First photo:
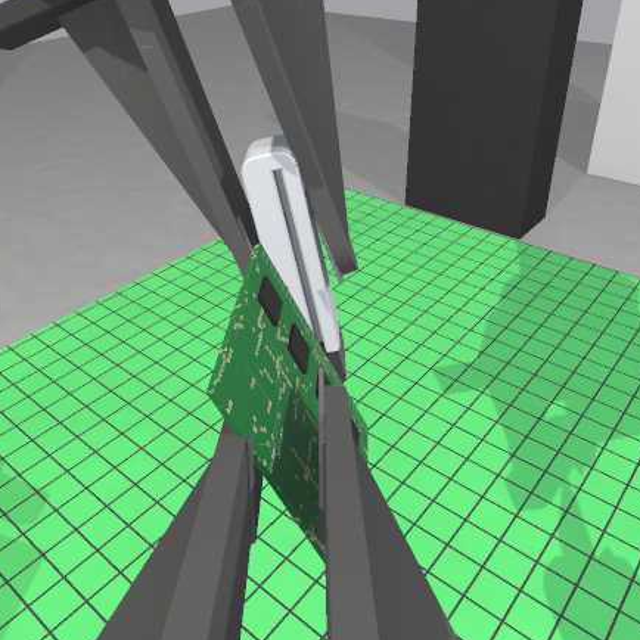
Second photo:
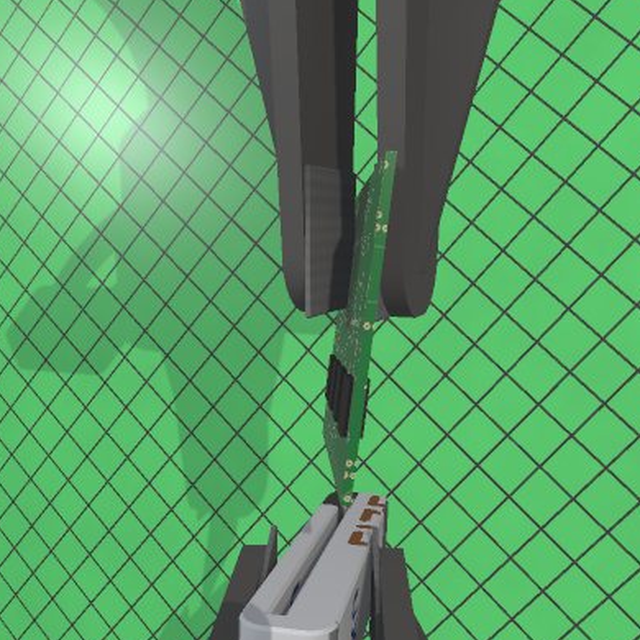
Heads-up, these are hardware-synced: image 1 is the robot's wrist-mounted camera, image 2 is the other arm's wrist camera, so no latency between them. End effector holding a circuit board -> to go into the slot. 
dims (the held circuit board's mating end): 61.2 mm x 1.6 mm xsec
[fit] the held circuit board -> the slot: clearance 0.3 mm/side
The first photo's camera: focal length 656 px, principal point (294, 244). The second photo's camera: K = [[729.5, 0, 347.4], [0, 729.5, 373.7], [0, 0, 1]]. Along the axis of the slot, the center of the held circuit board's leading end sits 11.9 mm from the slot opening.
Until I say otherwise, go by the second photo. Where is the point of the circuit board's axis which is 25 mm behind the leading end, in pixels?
(349, 335)
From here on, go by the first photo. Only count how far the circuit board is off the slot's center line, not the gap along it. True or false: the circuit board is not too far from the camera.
False
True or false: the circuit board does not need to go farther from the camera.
True
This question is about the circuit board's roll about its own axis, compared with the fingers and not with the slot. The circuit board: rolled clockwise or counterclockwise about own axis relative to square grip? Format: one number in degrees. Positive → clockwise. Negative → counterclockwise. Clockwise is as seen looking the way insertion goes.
-26.3
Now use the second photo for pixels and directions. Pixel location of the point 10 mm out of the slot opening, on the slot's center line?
(324, 487)
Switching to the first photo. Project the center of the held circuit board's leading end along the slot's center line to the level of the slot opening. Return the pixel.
(315, 317)
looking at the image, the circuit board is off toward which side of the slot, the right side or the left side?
the right side
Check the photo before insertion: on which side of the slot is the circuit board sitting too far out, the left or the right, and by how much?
The right, 3.2 mm
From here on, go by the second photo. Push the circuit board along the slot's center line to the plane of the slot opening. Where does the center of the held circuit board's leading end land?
(330, 522)
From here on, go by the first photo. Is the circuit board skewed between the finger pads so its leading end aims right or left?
Right
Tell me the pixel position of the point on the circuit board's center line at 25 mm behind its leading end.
(307, 407)
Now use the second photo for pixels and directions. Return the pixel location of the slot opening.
(321, 541)
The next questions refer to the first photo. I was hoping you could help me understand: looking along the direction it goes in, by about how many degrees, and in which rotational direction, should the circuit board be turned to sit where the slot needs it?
14.0° clockwise
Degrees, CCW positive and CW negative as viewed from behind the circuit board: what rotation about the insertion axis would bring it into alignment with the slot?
-14.0°
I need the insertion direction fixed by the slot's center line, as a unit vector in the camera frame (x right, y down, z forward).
[0.03, -0.41, 0.91]
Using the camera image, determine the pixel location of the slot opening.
(304, 280)
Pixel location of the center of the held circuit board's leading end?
(315, 341)
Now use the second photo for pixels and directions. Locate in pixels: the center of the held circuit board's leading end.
(333, 462)
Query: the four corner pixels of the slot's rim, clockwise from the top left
(344, 496), (353, 497), (285, 612), (270, 610)
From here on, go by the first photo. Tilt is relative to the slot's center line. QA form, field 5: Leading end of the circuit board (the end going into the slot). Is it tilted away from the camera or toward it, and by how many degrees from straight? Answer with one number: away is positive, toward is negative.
-2.7°
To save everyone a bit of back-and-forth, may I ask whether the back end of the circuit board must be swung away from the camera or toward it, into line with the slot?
Toward
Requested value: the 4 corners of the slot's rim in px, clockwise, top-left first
(272, 174), (281, 172), (331, 373), (323, 374)
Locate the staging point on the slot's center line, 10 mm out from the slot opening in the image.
(303, 299)
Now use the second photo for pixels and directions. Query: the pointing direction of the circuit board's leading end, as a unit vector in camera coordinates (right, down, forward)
[-0.13, 0.99, 0.09]
